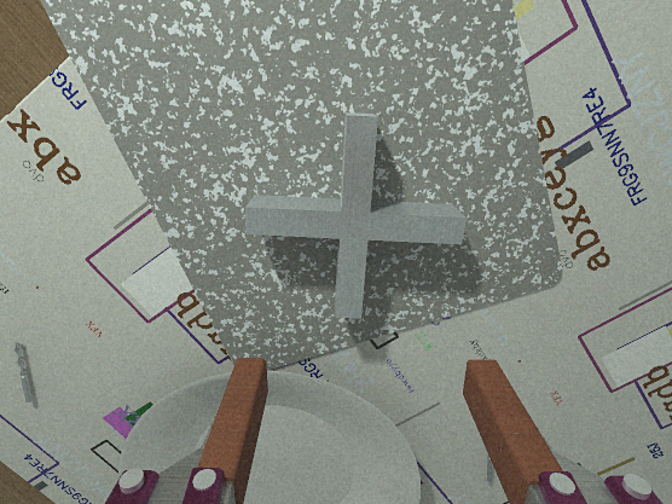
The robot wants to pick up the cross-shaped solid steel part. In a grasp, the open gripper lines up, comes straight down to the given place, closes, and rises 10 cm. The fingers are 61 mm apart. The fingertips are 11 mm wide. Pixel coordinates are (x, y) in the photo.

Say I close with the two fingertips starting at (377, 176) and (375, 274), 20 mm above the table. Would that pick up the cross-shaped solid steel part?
No.
